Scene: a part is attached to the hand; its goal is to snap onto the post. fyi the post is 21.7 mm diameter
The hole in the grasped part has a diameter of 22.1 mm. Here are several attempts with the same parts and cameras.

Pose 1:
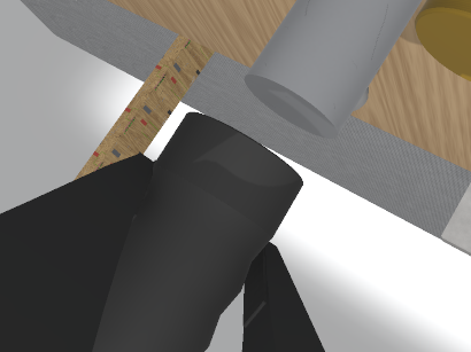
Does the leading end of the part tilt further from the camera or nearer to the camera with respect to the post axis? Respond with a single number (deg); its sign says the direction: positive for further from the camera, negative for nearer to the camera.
0
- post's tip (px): [290, 107]

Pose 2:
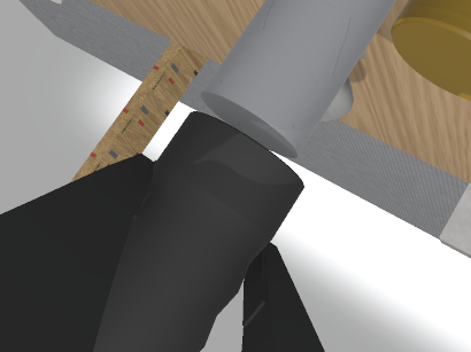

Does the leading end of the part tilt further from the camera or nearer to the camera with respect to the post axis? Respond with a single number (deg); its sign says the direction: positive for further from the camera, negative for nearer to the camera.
0
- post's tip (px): [248, 125]

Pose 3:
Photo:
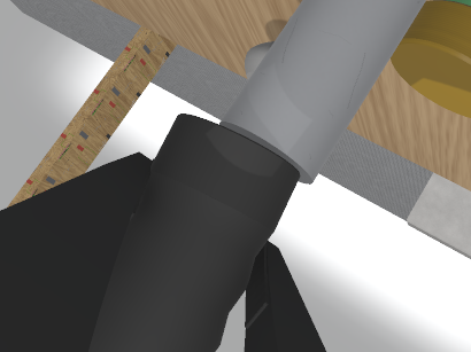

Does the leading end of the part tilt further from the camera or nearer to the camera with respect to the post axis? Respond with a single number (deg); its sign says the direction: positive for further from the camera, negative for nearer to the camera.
-2
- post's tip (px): [265, 153]

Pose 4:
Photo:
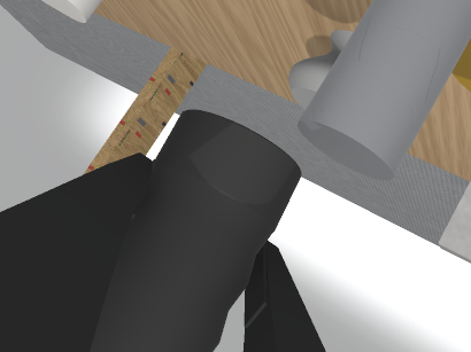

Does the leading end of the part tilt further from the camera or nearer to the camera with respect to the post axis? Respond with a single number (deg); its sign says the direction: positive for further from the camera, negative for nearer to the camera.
3
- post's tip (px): [344, 150]

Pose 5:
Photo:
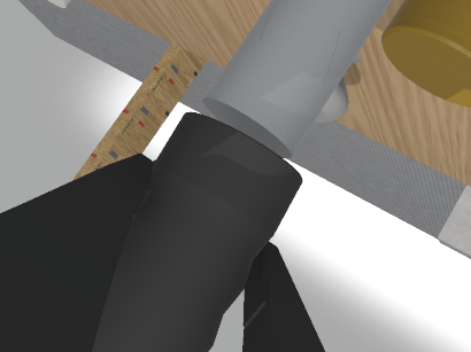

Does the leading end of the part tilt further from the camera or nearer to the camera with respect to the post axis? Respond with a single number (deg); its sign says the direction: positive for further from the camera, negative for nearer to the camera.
0
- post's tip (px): [246, 128]
